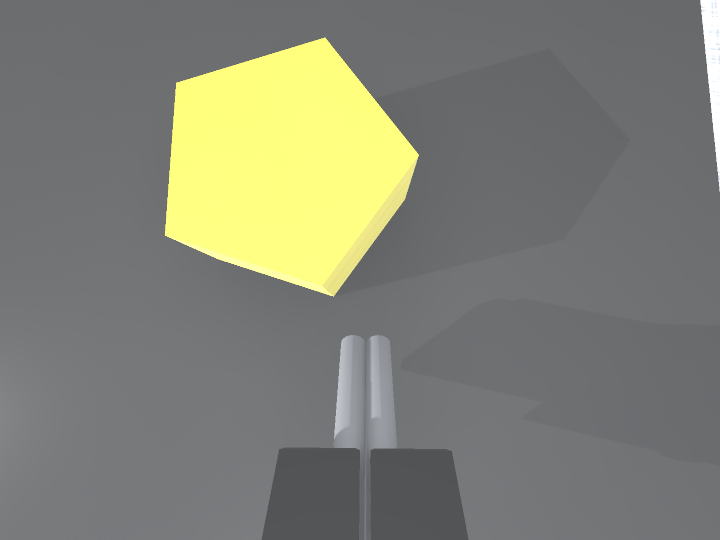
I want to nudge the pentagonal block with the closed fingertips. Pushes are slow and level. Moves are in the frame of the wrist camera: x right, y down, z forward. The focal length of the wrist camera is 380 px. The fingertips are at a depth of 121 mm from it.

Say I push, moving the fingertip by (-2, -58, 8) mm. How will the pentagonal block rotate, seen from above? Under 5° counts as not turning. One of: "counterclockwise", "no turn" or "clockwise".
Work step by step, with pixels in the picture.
The push goes from (365, 357) to (359, 182).
In the picture, it goes mostly up.
The center of mass is at (293, 181). Projected to the push's height, it's at (296, 185).
The push's line passes right of the center of mass.
Pushing up, right of the center of mass, turns it counterclockwise.
Answer: counterclockwise
